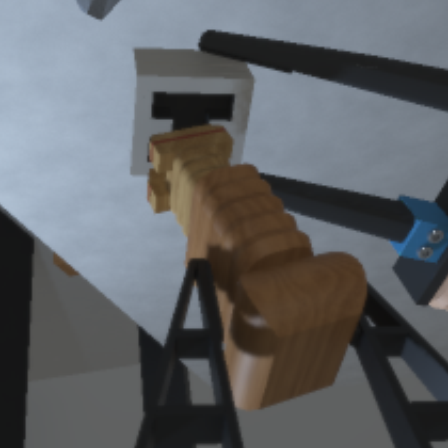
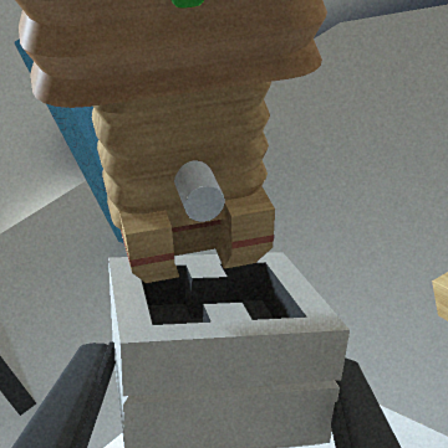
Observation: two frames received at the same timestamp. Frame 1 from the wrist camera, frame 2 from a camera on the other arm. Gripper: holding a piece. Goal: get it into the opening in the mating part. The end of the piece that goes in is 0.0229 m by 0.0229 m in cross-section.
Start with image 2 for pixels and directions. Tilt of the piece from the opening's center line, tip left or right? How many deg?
right, 4 degrees
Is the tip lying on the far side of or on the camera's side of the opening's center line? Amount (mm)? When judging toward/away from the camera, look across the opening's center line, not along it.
far side, 3 mm
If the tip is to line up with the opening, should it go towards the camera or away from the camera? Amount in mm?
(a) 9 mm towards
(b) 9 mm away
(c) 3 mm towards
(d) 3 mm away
c
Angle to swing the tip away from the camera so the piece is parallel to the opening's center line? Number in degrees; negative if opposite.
-18
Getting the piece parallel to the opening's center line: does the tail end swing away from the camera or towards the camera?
away
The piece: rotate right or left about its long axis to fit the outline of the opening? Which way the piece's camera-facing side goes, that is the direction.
left
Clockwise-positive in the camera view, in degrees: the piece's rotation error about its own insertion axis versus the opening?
-3°
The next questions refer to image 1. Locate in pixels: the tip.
(178, 153)
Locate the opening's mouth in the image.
(190, 129)
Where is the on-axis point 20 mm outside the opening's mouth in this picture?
(199, 164)
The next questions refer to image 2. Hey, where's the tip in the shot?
(189, 240)
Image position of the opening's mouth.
(215, 289)
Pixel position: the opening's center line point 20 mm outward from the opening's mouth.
(221, 174)
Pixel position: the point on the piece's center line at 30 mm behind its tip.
(176, 60)
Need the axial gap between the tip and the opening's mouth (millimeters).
8 mm
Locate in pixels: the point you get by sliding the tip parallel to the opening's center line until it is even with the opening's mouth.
(188, 281)
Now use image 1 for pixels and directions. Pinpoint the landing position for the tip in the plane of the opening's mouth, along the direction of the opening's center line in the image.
(175, 140)
